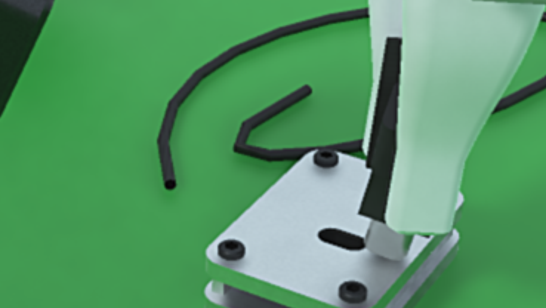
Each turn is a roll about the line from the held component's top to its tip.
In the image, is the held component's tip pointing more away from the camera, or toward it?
Away

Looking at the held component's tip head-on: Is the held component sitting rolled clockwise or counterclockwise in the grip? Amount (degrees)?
19.0° counterclockwise
